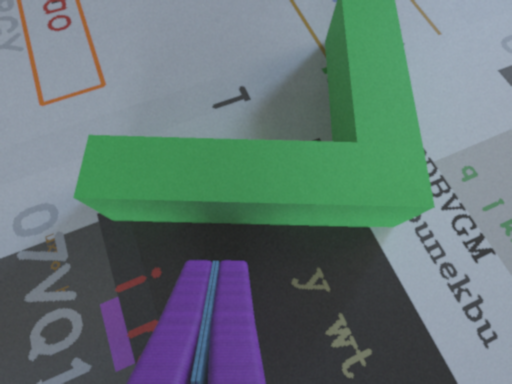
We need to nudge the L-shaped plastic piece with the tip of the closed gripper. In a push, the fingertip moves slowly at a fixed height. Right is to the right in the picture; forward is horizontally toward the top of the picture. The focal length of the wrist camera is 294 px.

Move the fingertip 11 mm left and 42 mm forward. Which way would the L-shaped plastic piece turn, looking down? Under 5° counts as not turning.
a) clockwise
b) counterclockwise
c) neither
a

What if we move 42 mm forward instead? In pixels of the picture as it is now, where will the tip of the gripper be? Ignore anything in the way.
[222, 168]

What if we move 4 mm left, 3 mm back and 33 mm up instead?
[178, 303]

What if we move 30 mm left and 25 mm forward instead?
[131, 214]

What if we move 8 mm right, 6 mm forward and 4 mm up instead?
[243, 270]
